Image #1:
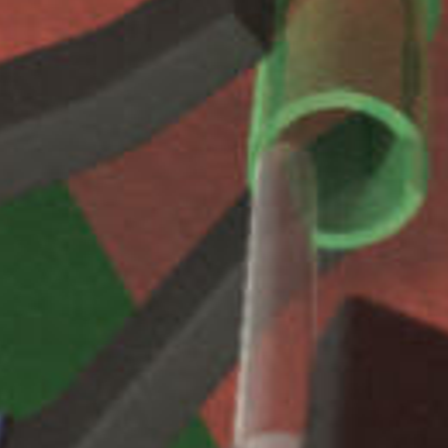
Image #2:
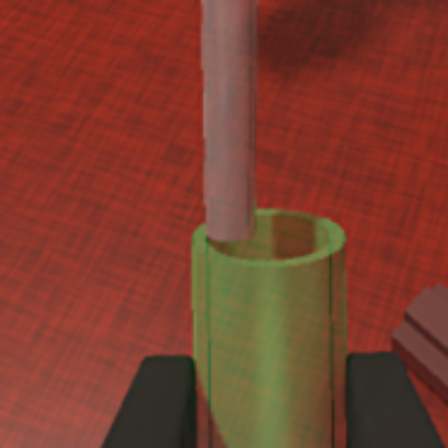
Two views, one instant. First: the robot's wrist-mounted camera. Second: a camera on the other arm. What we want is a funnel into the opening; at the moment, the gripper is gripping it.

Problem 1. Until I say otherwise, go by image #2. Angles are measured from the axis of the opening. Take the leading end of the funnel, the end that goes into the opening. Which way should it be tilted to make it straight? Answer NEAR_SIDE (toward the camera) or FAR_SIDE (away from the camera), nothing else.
FAR_SIDE
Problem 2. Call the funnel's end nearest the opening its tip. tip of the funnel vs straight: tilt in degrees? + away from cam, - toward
-2°
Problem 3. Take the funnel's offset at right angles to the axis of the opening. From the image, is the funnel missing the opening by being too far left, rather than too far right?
Yes
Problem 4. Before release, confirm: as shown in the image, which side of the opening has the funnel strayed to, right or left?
Left
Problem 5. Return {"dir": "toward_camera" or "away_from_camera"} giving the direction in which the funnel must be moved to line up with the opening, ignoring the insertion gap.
{"dir": "away_from_camera"}
